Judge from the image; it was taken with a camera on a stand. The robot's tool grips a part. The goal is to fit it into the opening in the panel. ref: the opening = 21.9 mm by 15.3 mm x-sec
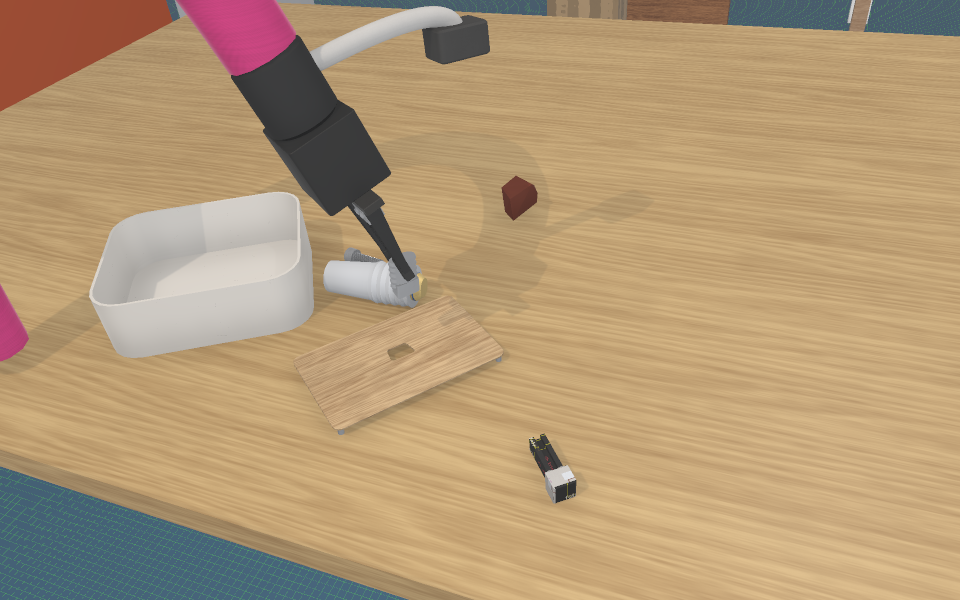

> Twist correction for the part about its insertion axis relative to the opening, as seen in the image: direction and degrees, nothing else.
clockwise 6°

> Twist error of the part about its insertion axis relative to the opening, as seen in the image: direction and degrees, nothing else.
counterclockwise 6°

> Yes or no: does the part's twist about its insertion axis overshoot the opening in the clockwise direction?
No

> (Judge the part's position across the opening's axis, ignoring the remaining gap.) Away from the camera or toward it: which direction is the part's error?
Away from the camera.

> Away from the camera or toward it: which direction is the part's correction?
Toward the camera.

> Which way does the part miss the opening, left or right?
right
